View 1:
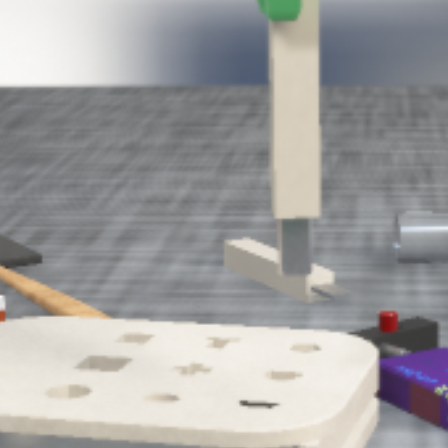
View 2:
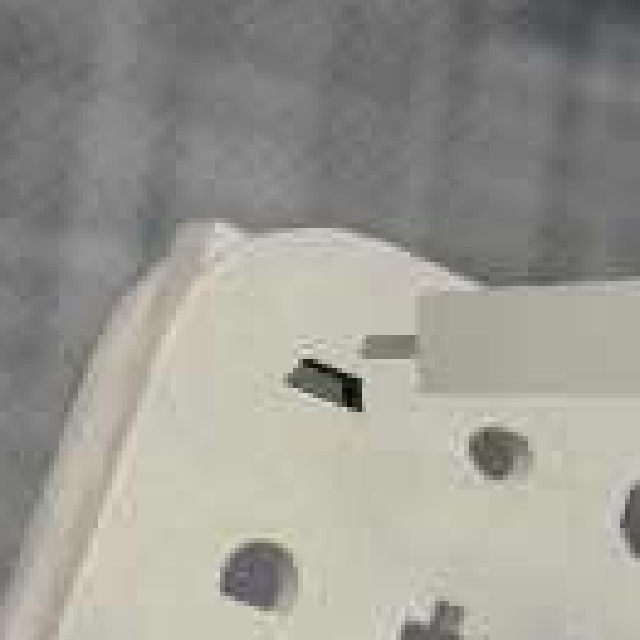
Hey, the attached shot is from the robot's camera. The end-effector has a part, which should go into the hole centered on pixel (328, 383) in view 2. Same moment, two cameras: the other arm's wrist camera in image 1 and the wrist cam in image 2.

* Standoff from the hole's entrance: 24 mm
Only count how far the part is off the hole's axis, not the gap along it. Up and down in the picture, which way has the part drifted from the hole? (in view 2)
Up
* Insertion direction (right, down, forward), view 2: [-0.61, 0.00, 0.79]
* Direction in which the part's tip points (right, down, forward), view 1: [0.00, 0.98, 0.18]
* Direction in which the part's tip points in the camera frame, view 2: [-0.61, 0.00, 0.79]
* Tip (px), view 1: [295, 274]
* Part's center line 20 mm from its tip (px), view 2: [533, 342]
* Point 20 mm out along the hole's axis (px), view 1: [256, 292]
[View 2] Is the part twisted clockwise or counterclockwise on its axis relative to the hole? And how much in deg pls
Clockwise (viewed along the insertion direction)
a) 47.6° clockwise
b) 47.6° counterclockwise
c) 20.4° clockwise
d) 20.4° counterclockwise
d
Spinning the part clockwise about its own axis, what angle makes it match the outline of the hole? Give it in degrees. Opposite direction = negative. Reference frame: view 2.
20.4
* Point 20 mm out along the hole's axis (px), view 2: [448, 382]
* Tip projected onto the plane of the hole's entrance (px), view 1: [297, 407]
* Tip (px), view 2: [393, 347]
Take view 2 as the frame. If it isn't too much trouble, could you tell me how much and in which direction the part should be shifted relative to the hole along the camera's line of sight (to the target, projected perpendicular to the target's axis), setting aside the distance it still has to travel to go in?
6 mm away from the camera
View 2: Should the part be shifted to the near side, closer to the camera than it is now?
No
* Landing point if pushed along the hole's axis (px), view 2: [255, 351]
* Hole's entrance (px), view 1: [258, 404]
